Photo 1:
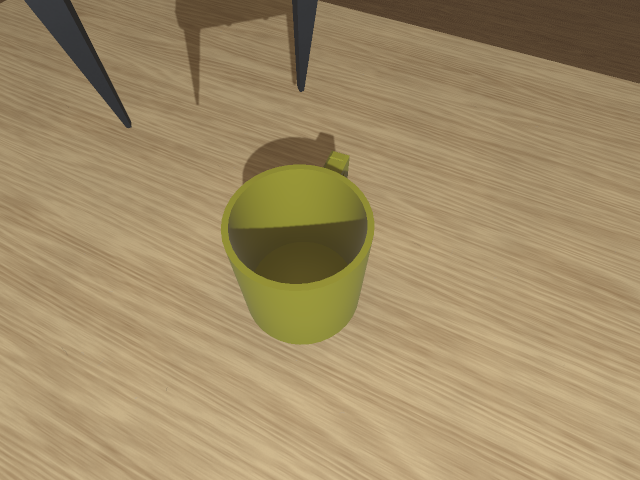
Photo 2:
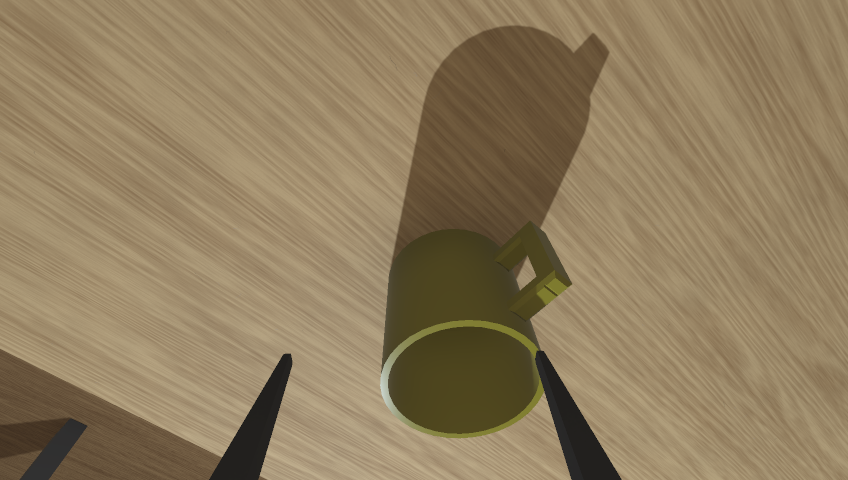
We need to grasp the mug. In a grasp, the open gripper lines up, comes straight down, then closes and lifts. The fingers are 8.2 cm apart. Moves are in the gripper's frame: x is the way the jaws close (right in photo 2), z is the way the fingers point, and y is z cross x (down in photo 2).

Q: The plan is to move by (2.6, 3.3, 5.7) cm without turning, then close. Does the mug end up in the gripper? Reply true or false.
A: true
